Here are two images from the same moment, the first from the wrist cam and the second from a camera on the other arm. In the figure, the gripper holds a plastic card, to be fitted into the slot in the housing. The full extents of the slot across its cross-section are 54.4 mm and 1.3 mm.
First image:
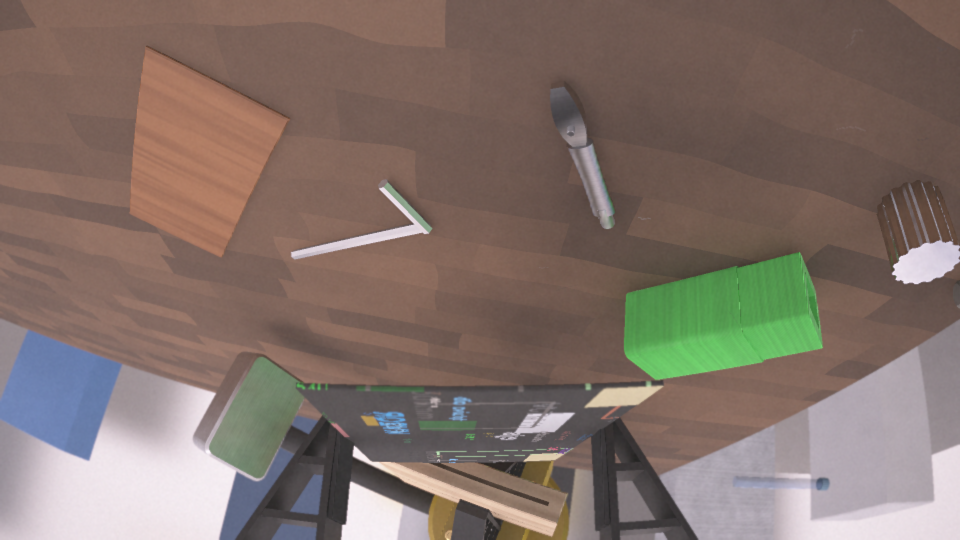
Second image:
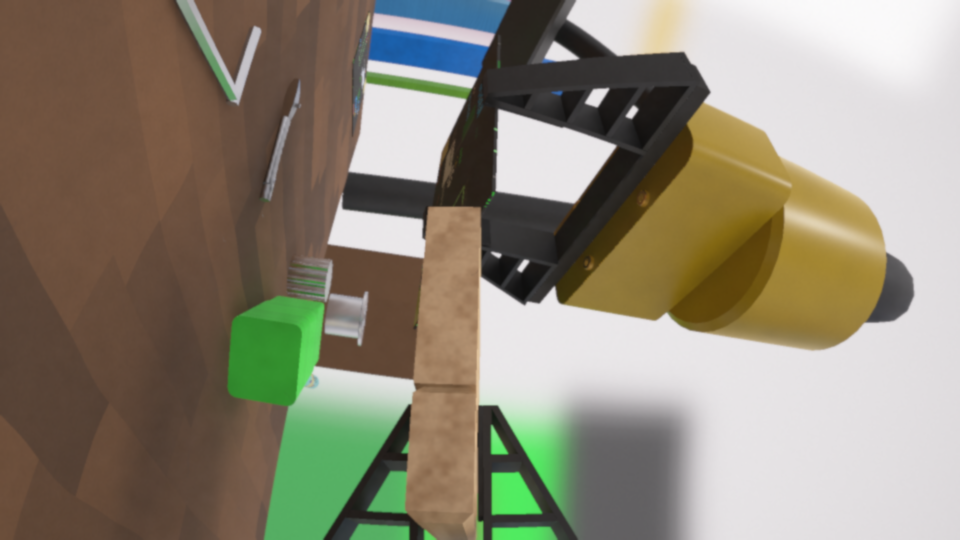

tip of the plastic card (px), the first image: [463, 461]
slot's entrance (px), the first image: [462, 473]
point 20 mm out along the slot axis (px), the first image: [452, 460]
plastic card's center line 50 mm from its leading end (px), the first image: [471, 432]
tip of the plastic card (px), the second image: [448, 270]
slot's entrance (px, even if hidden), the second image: [459, 289]
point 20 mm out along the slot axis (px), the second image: [462, 222]
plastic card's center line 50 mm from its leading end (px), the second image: [462, 152]
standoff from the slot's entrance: 5 mm
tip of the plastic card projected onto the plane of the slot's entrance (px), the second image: [447, 288]
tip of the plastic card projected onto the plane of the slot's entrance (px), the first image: [465, 464]
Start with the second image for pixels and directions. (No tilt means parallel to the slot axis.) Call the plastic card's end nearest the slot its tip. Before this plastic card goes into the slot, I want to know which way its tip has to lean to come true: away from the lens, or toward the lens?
Away from the lens
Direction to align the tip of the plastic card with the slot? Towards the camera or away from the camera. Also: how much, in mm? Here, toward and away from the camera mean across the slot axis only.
0 mm
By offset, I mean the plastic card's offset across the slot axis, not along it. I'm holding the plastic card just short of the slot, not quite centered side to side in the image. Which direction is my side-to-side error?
Leftward.
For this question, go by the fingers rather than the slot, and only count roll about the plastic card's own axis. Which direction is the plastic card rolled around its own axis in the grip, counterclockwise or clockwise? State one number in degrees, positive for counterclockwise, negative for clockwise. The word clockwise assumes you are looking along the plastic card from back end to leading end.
2
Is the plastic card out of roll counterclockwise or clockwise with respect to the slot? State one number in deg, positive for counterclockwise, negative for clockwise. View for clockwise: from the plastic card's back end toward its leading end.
23
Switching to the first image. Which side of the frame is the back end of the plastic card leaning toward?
Right
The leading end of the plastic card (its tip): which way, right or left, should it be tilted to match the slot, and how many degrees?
Right, 9°
